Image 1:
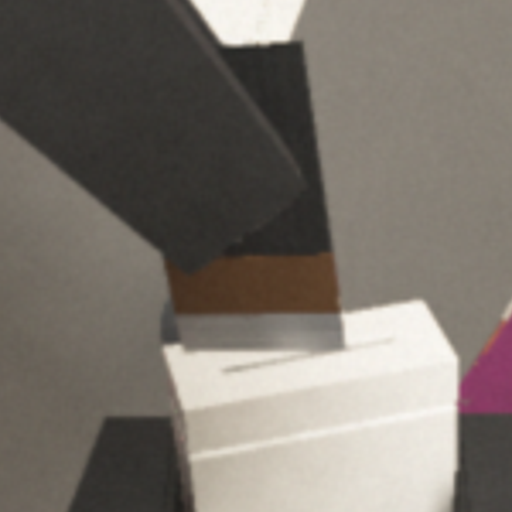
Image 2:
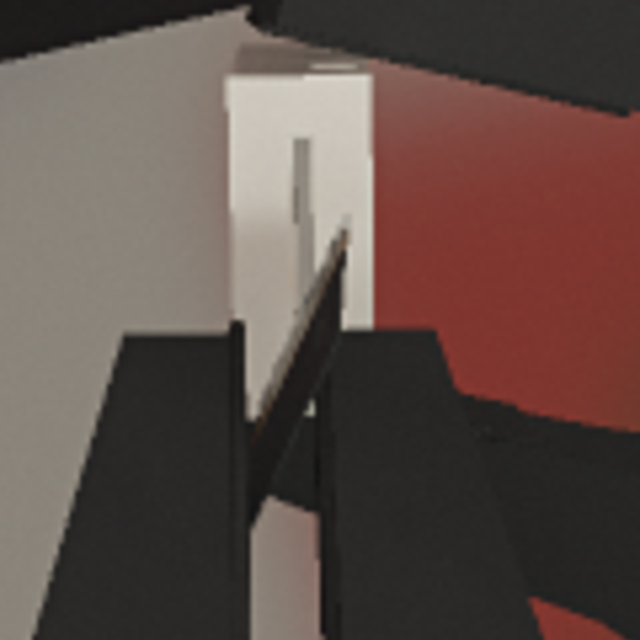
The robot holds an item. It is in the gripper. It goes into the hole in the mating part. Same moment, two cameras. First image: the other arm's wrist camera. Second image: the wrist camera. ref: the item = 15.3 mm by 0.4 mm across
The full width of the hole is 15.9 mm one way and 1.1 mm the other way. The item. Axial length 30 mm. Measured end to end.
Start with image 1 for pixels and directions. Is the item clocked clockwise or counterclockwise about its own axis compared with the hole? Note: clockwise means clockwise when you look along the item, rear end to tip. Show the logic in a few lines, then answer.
Across its tip, its midline runs from [186, 351] to [344, 349]
Matched to the hole, that would run from [184, 371] to [342, 330]
So it's rolled about 25° clockwise
So: Clockwise
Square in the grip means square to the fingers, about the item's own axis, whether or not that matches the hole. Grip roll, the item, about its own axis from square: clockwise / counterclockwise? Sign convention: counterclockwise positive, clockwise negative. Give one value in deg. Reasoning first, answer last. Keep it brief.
Across its tip, its midline runs from [186, 351] to [344, 349]
Square in the fingers, that would run from [184, 370] to [342, 330]
So it's rolled about 25° clockwise
So: -25
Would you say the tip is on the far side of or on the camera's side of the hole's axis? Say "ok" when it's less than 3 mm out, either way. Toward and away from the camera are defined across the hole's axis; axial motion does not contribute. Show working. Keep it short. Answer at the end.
Tip at [264, 350], hole at [308, 353]
Gap along the axis ≈ 1.2 mm
Pushed straight in, it lands at [265, 361]
Its miss has a component of 5.7 px towards the camera
Scale that way ≈ 6.28 px/mm
Offset = 5.7 / 6.28 = 0.9 mm
So: ok
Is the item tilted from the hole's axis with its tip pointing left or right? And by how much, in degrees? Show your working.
Tip at [264, 350]
10 mm back along its center line: [247, 256]
If it were straight, that would be at [257, 255]
The difference has a component of 10.4 px left
At about 11.56 px/mm, that's 10.4 / 11.56 = 0.9 mm
Its rear end leans asin(0.9 / 10) = 5° that way, so its tip points right
So: Right, 5°
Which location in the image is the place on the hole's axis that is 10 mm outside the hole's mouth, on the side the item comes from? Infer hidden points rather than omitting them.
[303, 259]
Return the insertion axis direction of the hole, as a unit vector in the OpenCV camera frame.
[0.04, 0.79, 0.61]
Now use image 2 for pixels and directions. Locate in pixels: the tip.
[304, 307]
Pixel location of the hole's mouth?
[302, 248]
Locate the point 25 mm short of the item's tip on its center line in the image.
[290, 423]
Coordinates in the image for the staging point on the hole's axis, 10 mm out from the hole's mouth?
[301, 275]
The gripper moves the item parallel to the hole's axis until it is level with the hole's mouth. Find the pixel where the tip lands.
[304, 304]
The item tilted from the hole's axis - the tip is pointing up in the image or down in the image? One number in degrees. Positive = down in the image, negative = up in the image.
-5
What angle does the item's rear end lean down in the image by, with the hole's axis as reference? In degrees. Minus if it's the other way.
5
